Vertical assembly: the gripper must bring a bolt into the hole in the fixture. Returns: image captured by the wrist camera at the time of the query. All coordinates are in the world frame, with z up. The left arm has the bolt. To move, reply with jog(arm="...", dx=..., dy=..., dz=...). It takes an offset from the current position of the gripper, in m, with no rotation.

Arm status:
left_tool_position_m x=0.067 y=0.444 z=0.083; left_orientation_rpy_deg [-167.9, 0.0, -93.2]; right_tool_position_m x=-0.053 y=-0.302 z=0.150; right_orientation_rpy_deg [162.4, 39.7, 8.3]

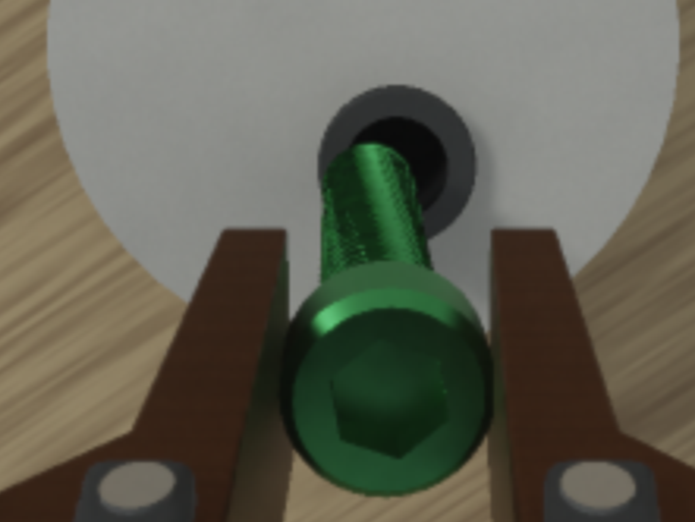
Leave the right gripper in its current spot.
jog(arm="right", dx=0.000, dy=0.000, dz=0.000)
